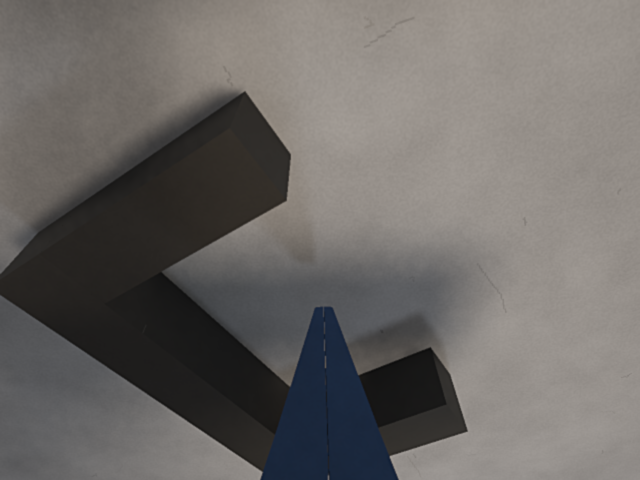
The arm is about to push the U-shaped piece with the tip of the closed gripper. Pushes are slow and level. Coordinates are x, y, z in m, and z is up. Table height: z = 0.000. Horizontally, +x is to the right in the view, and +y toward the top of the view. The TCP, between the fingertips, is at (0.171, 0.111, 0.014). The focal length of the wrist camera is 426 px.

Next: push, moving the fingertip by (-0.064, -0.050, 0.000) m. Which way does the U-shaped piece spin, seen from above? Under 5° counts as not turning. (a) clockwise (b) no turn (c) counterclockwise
b

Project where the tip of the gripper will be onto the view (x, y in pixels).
(153, 408)

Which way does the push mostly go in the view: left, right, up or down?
left

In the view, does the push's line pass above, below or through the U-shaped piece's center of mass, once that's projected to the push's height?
Through it
